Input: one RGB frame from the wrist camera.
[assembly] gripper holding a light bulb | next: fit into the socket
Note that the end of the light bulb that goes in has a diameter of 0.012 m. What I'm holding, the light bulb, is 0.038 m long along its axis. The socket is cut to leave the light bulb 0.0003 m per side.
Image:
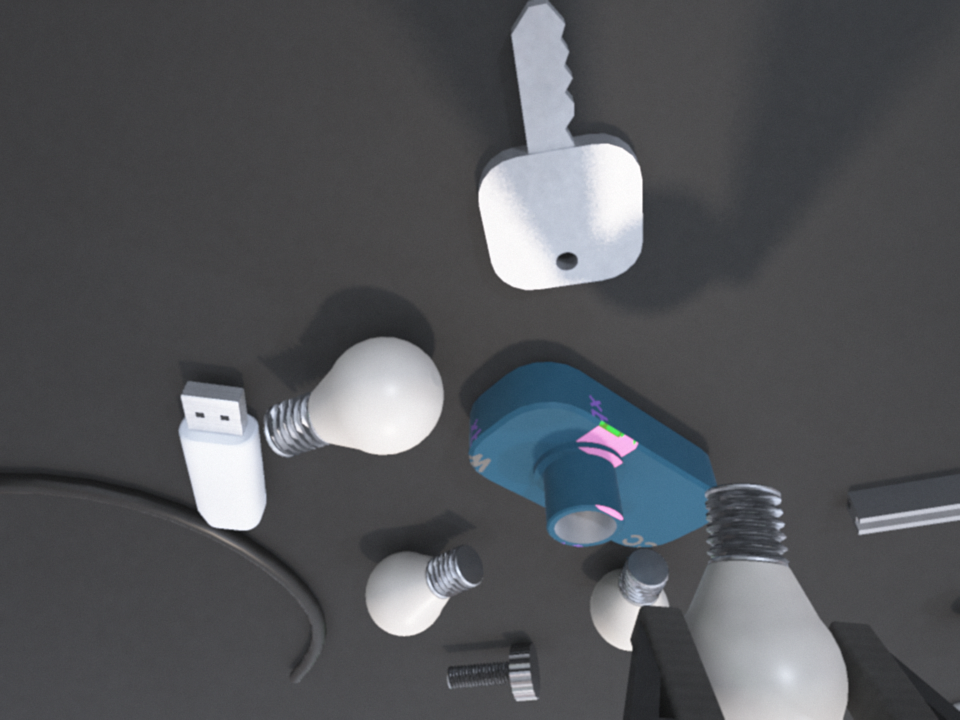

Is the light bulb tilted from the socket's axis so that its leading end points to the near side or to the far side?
Near side

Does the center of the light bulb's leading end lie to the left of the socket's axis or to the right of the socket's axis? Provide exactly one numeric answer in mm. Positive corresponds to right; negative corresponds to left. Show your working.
Leading end at [741, 492], socket at [585, 527]
Gap along the axis ≈ 9.3 mm
Pushed straight in, it lands at [727, 447]
Its miss has a component of 154.1 px right
Scale that way ≈ 5.39 px/mm
Offset = 154.1 / 5.39 = 28.6 mm
Answer: 28.6

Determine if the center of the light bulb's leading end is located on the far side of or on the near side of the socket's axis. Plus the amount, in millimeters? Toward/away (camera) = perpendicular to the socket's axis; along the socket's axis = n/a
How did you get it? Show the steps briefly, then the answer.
Leading end at [741, 492], socket at [585, 527]
Gap along the axis ≈ 9.3 mm
Pushed straight in, it lands at [727, 447]
Its miss has a component of 58.4 px to the near side
Scale that way ≈ 2.94 px/mm
Offset = 58.4 / 2.94 = 19.9 mm
Answer: 19.9 mm to the near side

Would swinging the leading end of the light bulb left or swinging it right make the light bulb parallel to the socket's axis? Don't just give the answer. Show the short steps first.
Leading end at [741, 492]
30 mm back along its center line: [758, 697]
If it were straight, that would be at [805, 687]
The difference has a component of 40.8 px left
At about 7.73 px/mm, that's 40.8 / 7.73 = 5.3 mm
Its back end leans asin(5.3 / 30) = 10° that way, so its leading end points right
Answer: Left
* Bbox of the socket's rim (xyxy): [554, 511, 616, 543]
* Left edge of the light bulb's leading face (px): [704, 491]
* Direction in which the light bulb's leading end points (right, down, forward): [0.10, -0.90, 0.43]
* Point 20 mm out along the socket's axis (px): [596, 625]
